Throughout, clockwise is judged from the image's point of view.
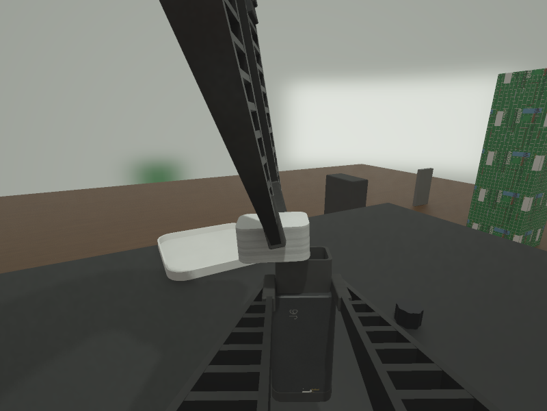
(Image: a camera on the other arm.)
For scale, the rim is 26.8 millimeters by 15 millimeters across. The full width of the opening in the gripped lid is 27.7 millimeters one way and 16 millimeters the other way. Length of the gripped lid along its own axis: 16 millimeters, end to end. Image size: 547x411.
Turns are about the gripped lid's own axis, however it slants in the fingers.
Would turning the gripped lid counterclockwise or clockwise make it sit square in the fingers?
Clockwise
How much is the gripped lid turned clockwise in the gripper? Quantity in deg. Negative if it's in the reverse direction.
-5
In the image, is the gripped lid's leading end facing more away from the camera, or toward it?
Away
